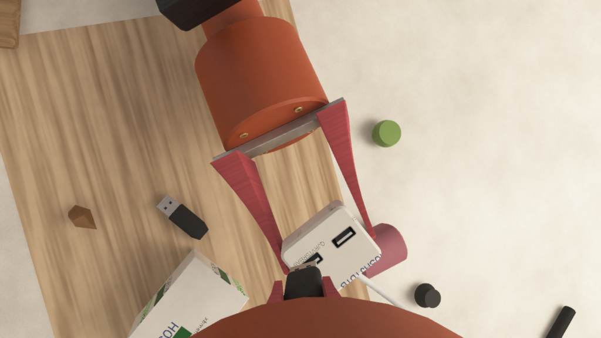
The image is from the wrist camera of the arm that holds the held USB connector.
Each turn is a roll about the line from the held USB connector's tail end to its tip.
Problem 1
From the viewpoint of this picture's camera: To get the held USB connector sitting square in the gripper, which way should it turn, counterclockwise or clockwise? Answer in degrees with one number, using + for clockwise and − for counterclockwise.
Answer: +12
